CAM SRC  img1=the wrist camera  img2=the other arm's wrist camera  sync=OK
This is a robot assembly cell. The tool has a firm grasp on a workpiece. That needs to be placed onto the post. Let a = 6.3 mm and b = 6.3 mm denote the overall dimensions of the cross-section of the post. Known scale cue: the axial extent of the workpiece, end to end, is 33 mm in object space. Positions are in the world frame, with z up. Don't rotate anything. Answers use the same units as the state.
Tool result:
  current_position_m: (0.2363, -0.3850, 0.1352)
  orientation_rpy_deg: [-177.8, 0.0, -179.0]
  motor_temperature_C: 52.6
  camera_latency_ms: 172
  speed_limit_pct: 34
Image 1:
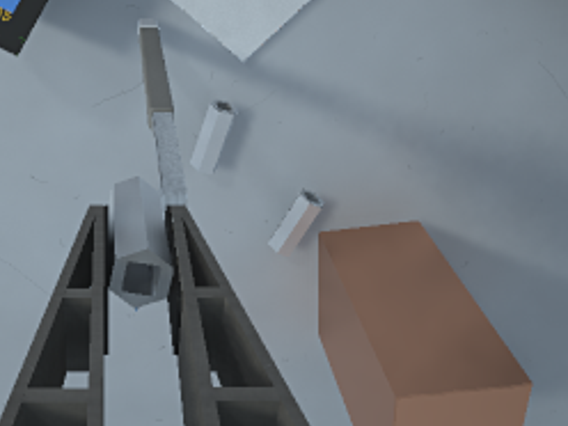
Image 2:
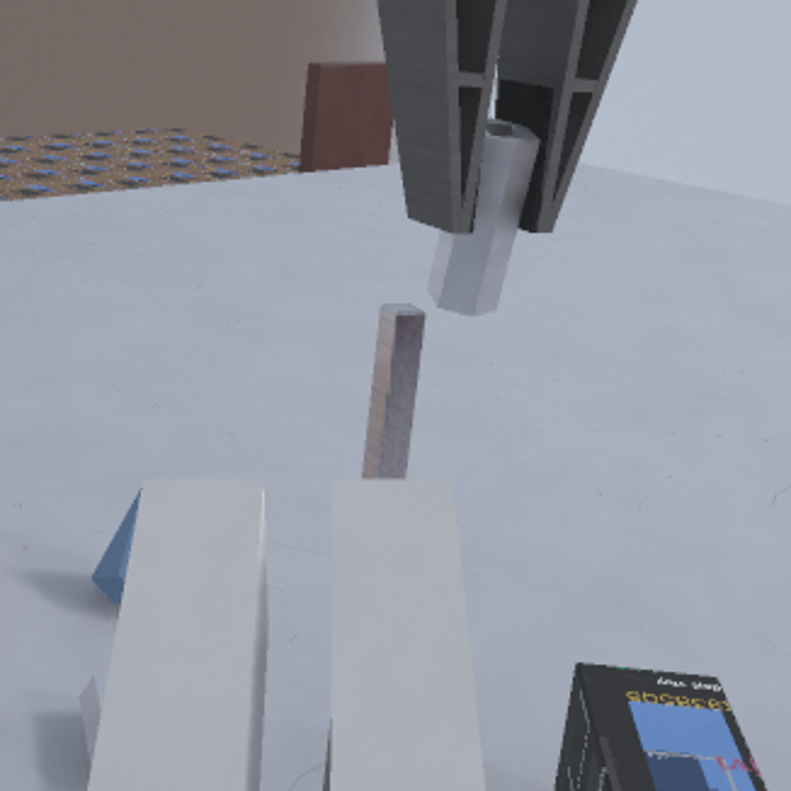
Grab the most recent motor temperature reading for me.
52.6 C
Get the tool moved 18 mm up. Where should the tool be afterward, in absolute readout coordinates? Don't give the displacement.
(0.2363, -0.3850, 0.1532)
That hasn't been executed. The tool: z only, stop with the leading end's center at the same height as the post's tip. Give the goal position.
(0.2363, -0.3850, 0.1338)
